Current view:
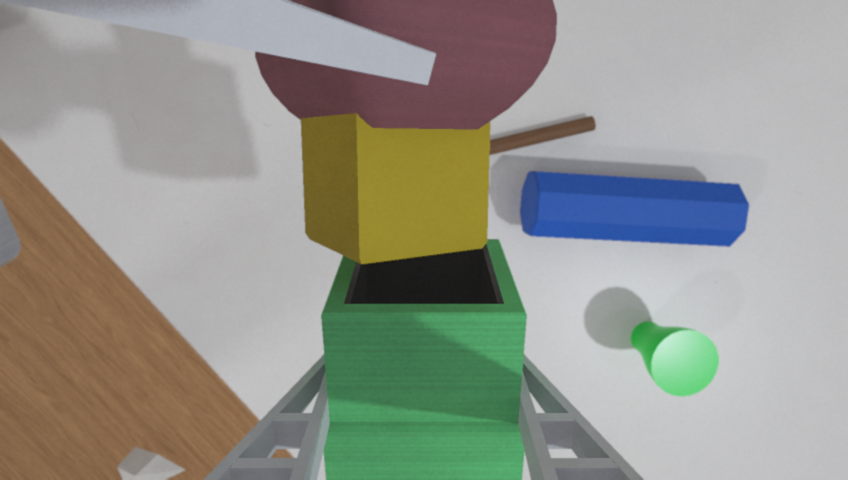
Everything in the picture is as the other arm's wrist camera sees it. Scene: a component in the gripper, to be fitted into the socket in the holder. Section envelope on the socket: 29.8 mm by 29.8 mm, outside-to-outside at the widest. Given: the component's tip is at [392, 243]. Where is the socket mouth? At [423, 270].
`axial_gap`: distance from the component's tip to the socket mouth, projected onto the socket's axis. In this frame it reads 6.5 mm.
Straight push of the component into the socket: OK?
Not yet. Swing the component's rear end 11 deg toward the viewer, pivoting on its tip. Twist it 32 deg clockwise, as seen from its rear end. Move the component 7 mm to the right. Then guide it straight in.
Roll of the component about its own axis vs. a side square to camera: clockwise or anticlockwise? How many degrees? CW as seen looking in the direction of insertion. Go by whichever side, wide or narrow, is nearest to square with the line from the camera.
28 deg anticlockwise
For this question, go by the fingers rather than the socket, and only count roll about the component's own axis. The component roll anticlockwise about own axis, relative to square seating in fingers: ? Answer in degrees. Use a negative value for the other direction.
+32
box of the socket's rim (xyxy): [349, 245, 498, 301]
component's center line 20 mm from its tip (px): [391, 151]
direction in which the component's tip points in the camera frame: [0.00, 0.98, 0.19]
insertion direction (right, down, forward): [0.00, 0.93, 0.37]
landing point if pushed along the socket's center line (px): [393, 270]
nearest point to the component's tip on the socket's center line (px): [423, 243]
